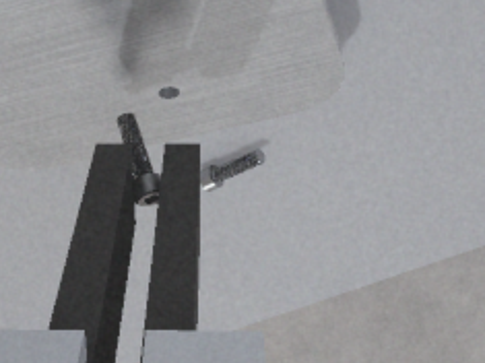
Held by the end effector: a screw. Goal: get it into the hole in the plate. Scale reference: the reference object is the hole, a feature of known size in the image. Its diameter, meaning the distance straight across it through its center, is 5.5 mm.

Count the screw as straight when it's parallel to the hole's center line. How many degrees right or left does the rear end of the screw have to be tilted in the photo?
13° left.
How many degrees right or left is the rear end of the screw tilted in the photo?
13° right.
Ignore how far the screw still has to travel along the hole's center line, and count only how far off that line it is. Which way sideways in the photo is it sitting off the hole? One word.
left
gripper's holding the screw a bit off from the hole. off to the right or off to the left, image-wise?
to the left
